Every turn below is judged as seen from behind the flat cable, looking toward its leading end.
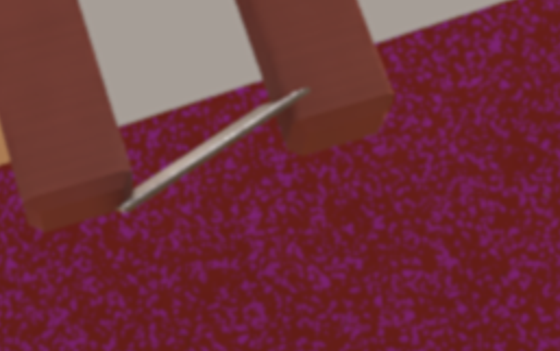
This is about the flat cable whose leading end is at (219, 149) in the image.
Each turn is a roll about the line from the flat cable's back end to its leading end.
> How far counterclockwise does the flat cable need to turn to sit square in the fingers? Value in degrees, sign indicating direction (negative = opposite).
17
